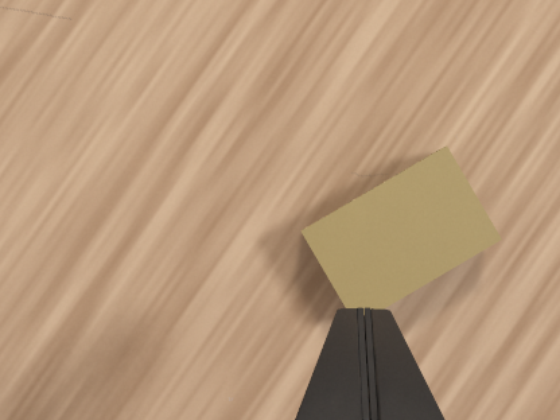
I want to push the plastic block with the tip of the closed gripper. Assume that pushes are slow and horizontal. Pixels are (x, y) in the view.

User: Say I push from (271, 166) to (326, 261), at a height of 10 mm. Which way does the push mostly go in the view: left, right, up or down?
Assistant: down

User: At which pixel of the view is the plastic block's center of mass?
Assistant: (397, 234)

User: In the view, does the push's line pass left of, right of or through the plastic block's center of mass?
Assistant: Left of it

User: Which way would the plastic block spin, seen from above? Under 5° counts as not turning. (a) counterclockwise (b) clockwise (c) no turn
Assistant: a
